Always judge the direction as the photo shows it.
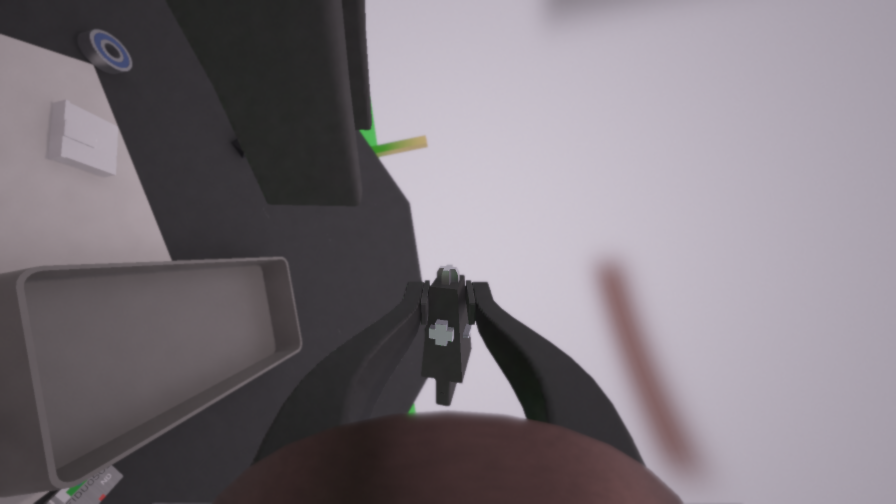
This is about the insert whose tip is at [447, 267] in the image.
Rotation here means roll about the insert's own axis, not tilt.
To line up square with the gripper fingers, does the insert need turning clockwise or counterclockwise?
counterclockwise
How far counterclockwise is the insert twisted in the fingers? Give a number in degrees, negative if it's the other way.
-14
